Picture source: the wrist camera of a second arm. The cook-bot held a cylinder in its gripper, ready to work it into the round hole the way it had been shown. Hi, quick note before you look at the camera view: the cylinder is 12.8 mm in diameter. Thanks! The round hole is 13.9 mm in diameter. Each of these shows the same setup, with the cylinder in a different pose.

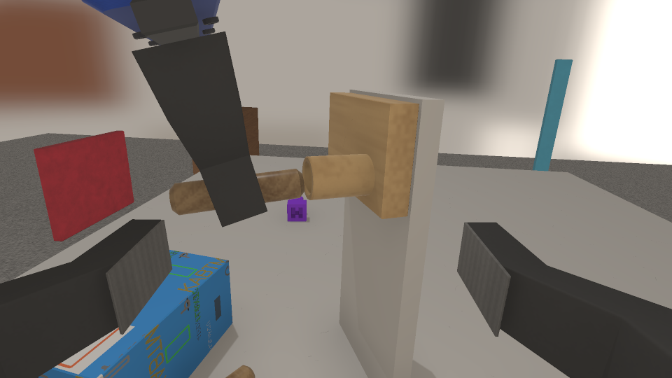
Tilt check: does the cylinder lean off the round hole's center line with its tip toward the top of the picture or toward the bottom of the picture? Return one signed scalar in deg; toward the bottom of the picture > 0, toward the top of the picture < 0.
-4
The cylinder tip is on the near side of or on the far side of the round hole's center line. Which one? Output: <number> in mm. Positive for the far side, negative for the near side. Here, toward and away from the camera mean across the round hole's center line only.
0.4
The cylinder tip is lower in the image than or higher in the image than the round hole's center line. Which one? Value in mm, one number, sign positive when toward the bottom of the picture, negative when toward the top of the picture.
1.7
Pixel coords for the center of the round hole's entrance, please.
(307, 178)

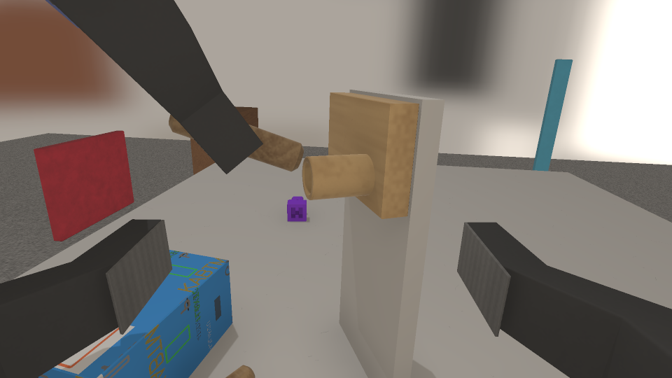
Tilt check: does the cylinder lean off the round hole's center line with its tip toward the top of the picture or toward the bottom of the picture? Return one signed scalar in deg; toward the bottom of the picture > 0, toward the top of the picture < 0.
22
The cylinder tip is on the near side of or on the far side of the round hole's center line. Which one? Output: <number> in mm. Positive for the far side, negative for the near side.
-1.9
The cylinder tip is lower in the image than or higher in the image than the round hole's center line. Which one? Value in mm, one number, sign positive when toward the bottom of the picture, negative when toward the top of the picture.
-8.5
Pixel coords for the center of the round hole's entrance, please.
(307, 178)

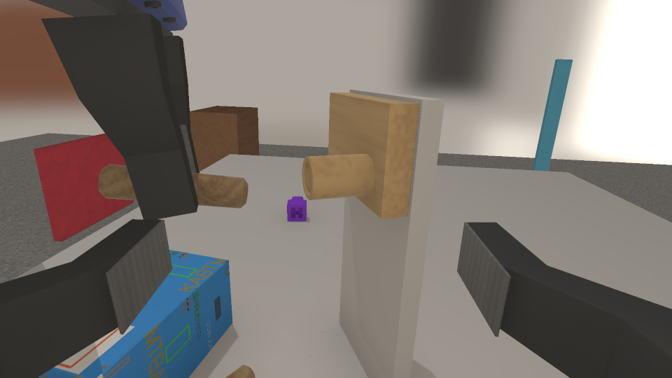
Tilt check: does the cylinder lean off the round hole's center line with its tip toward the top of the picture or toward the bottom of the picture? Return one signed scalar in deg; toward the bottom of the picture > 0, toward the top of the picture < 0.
10
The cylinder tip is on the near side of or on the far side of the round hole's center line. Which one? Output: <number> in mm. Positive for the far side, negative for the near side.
2.7
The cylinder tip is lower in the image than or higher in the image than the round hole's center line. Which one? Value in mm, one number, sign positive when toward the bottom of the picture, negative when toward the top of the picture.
4.6
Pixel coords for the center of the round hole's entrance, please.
(307, 178)

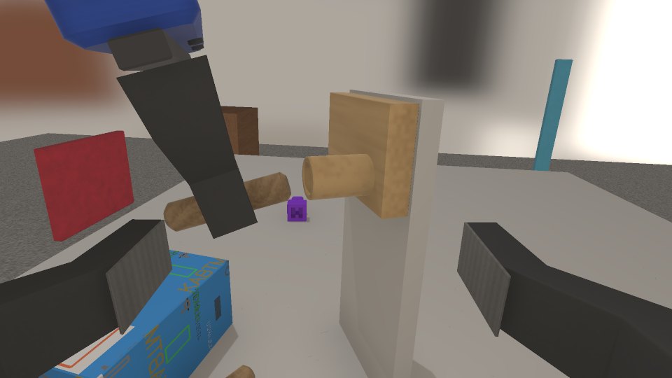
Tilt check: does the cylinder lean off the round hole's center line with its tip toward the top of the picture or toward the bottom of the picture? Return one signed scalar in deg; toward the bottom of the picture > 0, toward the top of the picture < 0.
-12
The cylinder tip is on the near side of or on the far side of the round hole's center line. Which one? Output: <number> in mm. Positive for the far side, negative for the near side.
0.3
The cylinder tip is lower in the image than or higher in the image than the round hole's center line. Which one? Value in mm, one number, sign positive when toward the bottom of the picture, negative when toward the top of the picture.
2.3
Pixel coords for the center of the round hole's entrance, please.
(307, 178)

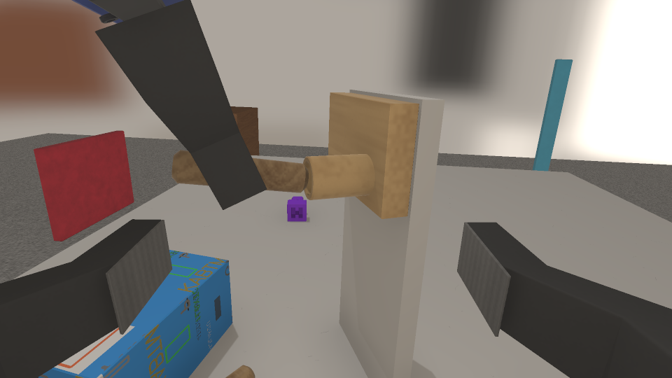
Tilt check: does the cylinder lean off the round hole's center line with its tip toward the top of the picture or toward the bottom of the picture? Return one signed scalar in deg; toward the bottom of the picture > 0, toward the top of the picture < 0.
9
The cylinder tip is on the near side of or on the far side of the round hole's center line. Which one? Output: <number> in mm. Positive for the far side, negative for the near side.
-0.2
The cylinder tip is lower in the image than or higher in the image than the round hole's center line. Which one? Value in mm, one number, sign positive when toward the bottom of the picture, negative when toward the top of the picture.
0.0
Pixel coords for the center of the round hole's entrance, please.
(307, 178)

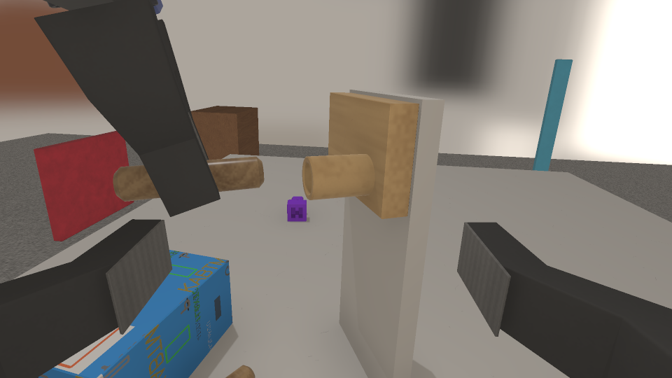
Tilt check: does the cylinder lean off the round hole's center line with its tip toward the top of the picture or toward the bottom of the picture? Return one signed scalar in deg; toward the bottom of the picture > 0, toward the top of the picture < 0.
-2
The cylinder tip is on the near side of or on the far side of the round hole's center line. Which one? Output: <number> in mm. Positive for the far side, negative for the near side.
-3.4
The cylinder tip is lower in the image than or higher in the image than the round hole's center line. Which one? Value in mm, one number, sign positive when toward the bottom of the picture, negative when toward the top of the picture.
-4.0
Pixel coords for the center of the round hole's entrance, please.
(307, 178)

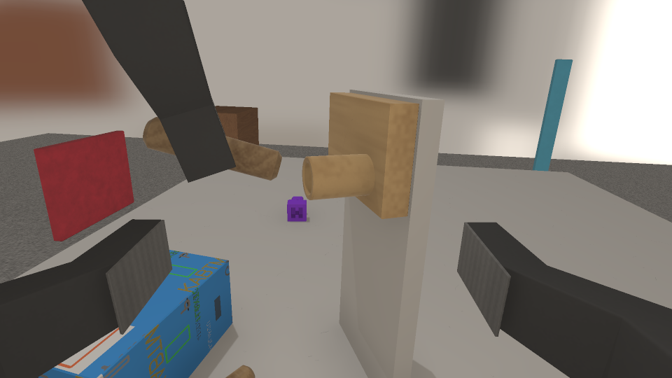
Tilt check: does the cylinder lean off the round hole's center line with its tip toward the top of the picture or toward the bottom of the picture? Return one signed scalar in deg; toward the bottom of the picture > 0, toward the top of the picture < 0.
19
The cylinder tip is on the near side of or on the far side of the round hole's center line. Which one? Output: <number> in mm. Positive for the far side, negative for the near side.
-1.6
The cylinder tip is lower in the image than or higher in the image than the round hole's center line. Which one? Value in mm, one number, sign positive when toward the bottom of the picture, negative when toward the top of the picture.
-5.5
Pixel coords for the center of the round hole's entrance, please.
(307, 178)

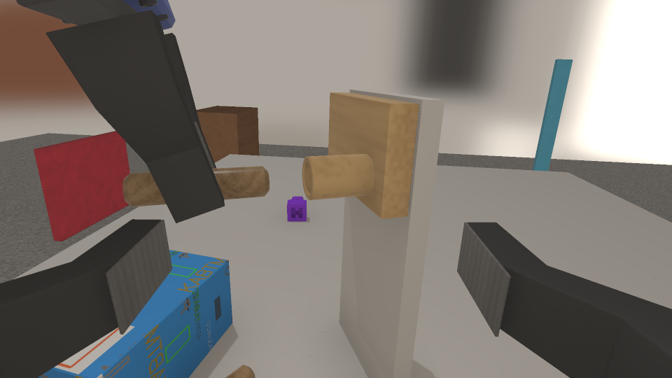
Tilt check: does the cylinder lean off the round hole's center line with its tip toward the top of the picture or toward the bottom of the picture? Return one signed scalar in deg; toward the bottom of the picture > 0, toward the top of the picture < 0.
0
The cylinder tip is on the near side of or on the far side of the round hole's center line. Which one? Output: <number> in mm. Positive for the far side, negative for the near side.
0.0
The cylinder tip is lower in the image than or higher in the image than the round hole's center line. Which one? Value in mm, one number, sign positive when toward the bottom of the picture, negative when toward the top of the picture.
0.0
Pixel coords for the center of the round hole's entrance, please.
(307, 178)
